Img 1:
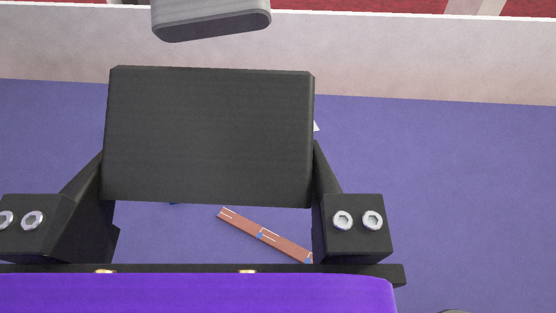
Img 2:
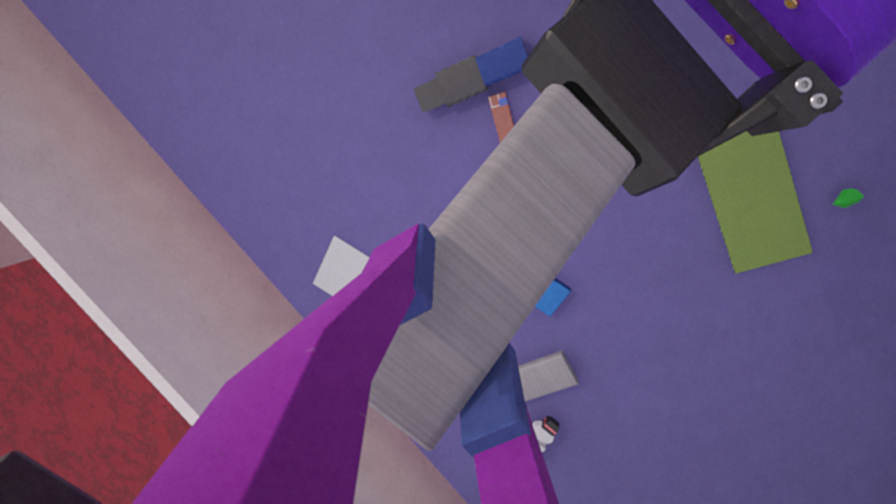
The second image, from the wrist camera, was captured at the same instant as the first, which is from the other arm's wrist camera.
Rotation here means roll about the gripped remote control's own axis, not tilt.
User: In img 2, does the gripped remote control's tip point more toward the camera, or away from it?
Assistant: away
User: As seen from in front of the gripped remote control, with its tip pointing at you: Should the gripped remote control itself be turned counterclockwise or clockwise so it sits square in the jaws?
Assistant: counterclockwise
